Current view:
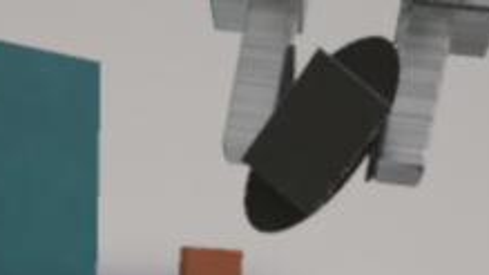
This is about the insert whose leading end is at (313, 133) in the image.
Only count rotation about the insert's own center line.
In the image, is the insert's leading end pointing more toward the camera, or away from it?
Toward

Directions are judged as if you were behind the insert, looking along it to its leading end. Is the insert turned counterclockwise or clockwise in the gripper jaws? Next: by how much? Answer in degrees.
Counterclockwise, 29 deg
